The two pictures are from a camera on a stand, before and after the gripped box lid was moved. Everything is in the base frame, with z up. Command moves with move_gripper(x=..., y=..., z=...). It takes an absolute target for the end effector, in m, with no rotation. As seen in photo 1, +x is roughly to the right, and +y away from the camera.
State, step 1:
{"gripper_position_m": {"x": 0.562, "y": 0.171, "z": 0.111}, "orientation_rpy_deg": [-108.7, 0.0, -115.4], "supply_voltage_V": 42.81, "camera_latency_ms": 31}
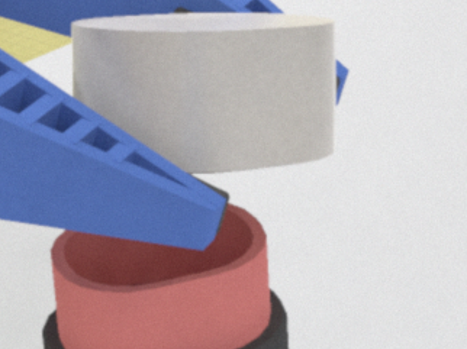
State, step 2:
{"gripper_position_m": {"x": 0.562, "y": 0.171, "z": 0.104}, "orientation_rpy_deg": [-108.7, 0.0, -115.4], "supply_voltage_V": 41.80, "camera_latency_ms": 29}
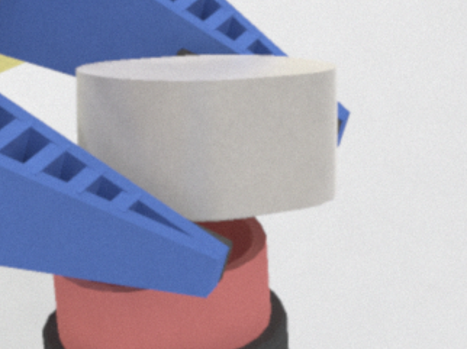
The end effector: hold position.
move_gripper(x=0.562, y=0.171, z=0.104)
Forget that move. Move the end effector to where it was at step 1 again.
move_gripper(x=0.562, y=0.171, z=0.111)
